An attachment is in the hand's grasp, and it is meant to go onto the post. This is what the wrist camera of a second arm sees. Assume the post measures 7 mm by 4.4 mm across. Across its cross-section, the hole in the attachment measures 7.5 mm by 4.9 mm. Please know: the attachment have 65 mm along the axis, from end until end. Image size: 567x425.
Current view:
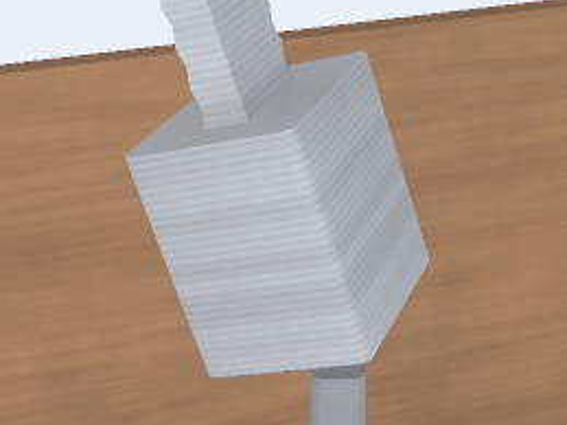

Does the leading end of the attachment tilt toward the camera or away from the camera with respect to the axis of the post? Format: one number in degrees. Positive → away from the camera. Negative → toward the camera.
1
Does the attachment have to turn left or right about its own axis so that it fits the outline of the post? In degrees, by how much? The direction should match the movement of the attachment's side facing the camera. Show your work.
Across its leading end, its midline runs from (248, 326) to (404, 308)
Matched to the post, that would run from (241, 341) to (408, 293)
So it's rolled about 21° left
Final answer: right, 21°
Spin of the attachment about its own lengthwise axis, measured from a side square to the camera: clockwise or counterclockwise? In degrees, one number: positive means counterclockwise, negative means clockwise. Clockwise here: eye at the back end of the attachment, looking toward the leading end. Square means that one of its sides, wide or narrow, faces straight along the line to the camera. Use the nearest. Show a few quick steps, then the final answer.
Across its leading end, its midline runs from (248, 326) to (404, 308)
Square to the camera, that would run from (241, 346) to (406, 288)
So it's rolled about 29° clockwise
Final answer: -29
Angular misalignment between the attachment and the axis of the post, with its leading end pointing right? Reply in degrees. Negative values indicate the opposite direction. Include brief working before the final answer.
Leading end at (324, 317)
20 mm back along its center line: (244, 85)
If it were straight, that would be at (322, 73)
The difference has a component of 78.1 px left
At about 13.49 px/mm, that's 78.1 / 13.49 = 5.8 mm
Its back end leans asin(5.8 / 20) = 17° that way, so its leading end points right
Final answer: 17
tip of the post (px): (337, 358)
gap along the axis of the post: 4.2 mm
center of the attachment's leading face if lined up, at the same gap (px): (337, 311)
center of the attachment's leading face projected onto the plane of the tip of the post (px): (324, 365)
